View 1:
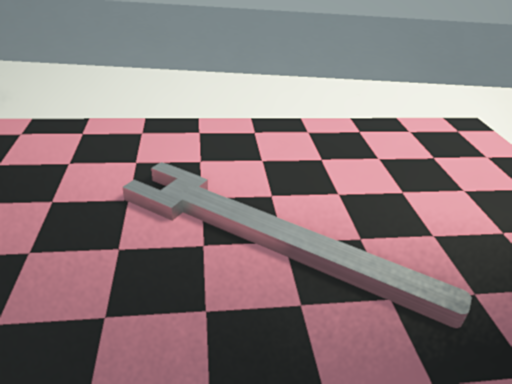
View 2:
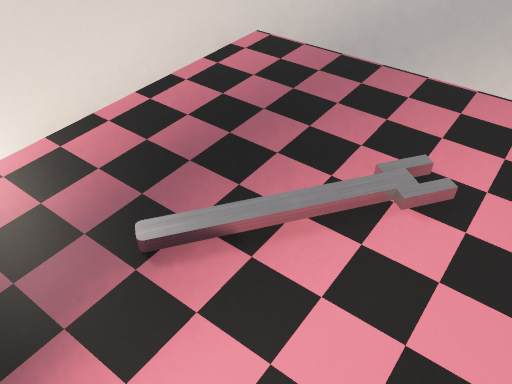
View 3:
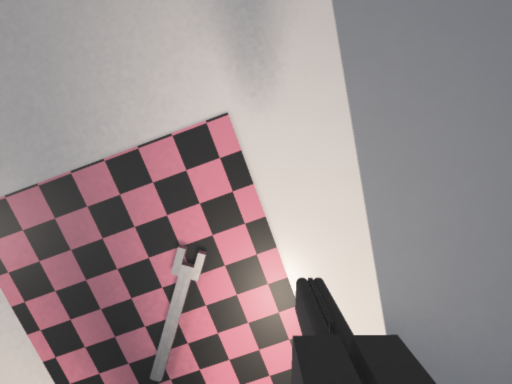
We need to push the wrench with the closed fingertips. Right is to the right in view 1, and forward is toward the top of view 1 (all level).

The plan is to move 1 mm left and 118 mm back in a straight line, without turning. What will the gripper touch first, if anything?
Nothing
